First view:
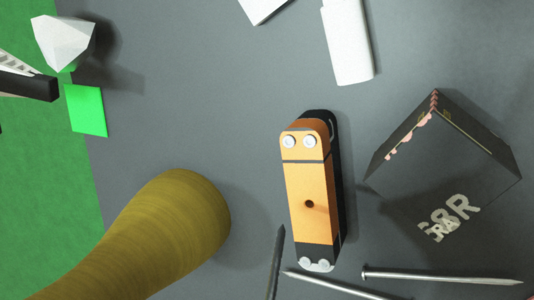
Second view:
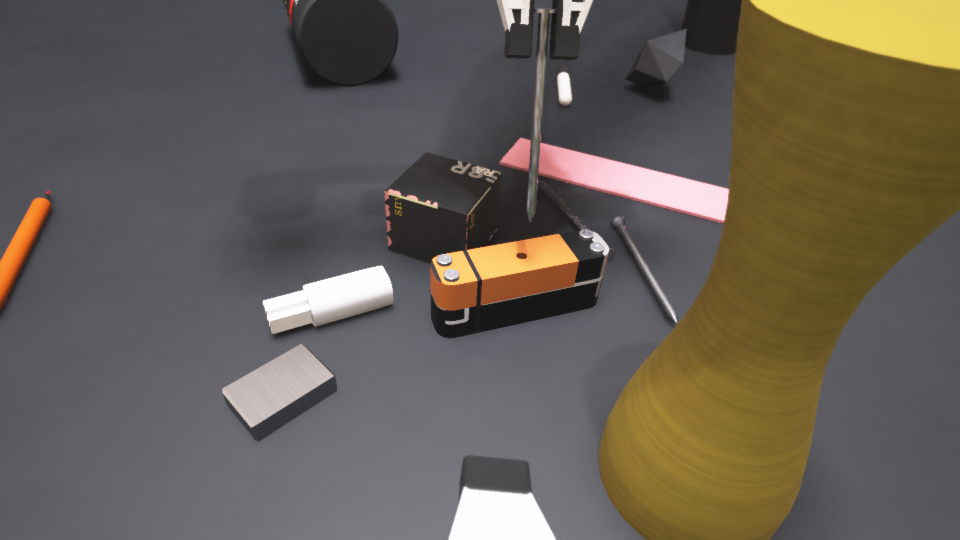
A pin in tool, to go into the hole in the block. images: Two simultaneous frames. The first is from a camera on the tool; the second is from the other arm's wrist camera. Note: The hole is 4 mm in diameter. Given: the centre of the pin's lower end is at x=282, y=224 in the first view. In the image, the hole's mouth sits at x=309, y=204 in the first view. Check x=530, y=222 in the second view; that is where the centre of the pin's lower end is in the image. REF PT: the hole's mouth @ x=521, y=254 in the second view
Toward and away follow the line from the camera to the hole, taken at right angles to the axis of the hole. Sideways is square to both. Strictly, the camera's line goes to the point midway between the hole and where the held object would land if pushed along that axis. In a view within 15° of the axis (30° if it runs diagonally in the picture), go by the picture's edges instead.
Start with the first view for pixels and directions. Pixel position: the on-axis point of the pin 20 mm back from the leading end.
x=277, y=257
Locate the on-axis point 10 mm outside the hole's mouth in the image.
x=301, y=216
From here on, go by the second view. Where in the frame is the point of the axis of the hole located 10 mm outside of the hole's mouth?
x=524, y=233
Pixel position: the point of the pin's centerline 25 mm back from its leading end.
x=535, y=151
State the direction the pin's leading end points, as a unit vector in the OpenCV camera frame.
[-0.03, 0.90, 0.43]
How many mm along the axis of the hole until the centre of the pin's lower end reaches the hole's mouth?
18.3 mm
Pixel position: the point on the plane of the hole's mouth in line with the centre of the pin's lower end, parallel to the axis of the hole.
x=525, y=263
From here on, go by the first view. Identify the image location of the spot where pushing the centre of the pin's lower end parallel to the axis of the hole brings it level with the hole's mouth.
x=297, y=202
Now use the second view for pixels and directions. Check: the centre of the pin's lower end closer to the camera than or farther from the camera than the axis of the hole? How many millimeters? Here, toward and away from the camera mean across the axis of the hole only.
4.9 mm closer
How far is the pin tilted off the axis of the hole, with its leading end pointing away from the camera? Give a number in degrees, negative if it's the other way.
-15
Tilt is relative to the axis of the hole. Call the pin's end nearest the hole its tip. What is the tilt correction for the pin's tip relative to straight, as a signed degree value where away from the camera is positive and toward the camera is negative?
+15°
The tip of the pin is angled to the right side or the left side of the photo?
It is angled to the right side.
